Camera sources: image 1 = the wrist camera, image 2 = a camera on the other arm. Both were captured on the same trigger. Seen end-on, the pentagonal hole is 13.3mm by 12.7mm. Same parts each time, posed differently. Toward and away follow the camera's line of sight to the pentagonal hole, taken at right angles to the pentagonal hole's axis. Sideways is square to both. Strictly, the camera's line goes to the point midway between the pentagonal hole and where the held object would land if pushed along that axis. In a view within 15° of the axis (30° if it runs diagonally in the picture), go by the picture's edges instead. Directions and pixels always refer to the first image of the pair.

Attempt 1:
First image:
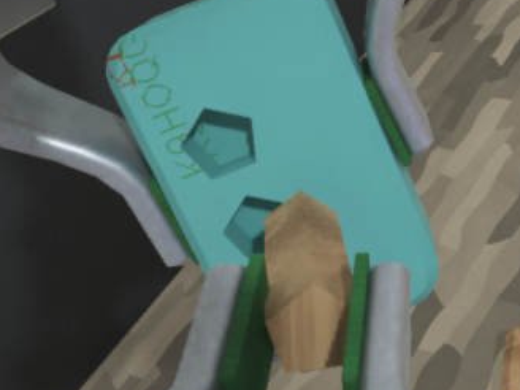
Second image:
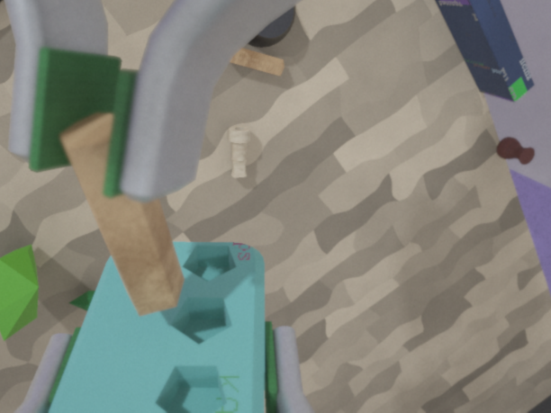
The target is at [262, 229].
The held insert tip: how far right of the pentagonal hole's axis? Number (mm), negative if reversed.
6.4

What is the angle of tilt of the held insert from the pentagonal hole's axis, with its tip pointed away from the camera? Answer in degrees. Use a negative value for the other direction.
5

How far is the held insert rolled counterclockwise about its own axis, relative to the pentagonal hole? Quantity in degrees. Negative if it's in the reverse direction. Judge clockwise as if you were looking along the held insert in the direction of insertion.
-22

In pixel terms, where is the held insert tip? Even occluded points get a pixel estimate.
[301, 225]

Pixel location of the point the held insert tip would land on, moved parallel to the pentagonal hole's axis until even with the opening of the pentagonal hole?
[305, 205]

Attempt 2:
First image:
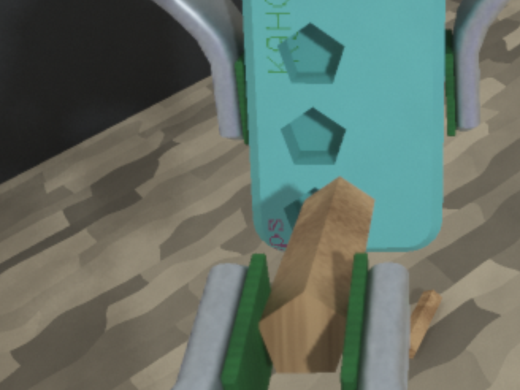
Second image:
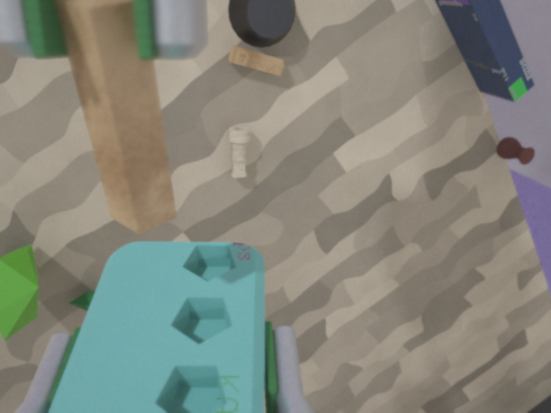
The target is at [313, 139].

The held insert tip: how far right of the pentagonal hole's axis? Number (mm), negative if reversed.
8.7

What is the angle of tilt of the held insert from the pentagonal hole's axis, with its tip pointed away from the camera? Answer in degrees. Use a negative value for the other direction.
3

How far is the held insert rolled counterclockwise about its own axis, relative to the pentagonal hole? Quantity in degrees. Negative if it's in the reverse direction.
0

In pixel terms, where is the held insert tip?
[340, 210]

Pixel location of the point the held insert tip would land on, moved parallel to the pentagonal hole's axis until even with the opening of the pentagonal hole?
[356, 146]

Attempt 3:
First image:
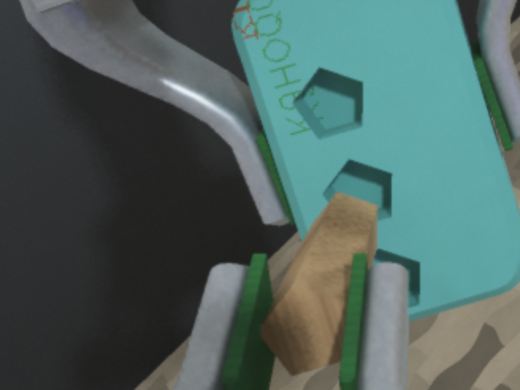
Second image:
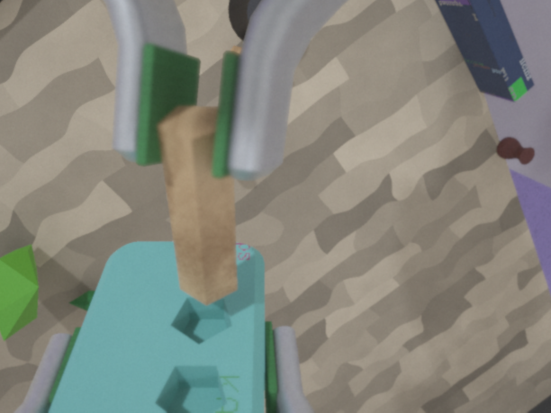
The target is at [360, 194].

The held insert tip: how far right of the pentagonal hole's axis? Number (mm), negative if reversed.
-0.1

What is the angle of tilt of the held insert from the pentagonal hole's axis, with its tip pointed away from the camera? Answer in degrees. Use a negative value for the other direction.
0

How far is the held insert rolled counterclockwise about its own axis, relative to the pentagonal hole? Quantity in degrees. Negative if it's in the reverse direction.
0

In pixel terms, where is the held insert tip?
[347, 225]

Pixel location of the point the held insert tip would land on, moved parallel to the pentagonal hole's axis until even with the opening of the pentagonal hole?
[354, 208]
